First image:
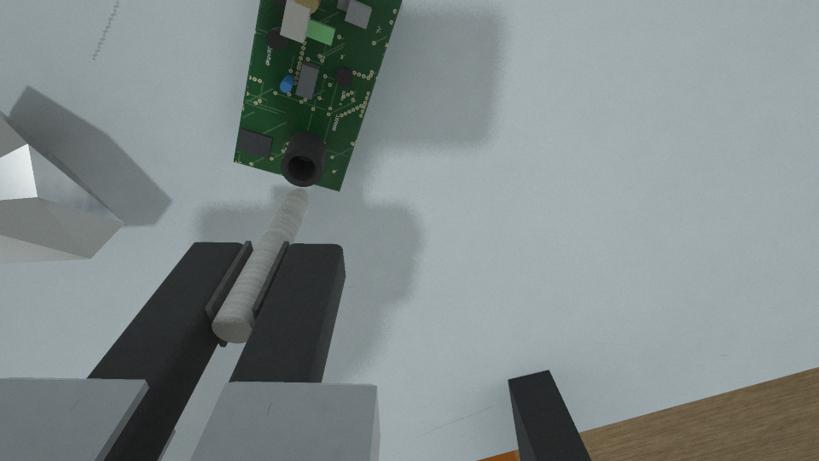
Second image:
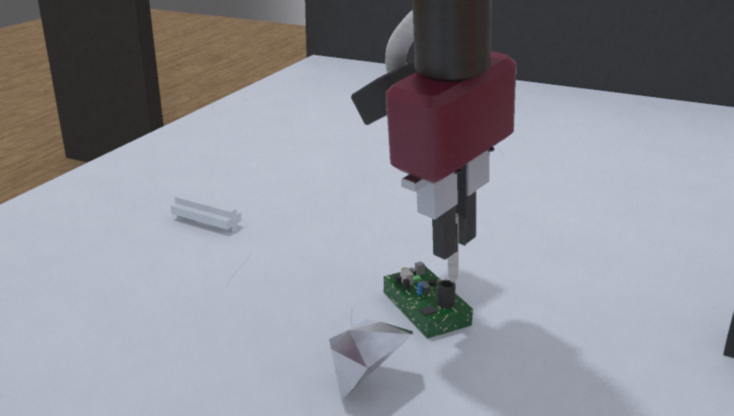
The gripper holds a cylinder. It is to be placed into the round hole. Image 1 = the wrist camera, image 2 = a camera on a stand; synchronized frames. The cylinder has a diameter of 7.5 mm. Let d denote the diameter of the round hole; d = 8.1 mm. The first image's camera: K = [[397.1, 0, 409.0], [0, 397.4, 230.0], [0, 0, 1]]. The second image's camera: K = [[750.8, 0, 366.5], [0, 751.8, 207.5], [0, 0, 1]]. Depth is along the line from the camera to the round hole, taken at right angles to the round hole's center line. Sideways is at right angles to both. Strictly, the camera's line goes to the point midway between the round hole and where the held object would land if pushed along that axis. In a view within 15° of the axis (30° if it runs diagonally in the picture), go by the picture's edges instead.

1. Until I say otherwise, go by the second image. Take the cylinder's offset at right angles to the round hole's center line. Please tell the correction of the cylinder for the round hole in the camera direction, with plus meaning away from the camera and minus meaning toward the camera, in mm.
+3.5 mm
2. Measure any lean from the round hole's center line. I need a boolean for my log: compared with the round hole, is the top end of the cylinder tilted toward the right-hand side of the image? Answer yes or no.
no
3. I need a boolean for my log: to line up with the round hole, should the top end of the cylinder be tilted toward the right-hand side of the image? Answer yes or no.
yes
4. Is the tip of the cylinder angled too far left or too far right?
Too far right
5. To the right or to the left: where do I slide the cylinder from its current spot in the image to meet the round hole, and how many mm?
To the left, 4.1 mm
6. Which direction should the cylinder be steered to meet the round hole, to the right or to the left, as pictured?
It should be steered to the left.
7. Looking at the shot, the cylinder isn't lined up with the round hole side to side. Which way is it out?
Right
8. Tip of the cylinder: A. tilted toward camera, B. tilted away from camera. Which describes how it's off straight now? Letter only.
B
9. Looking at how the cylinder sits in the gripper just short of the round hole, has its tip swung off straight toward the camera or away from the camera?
Its tip has swung 6° away from the camera.
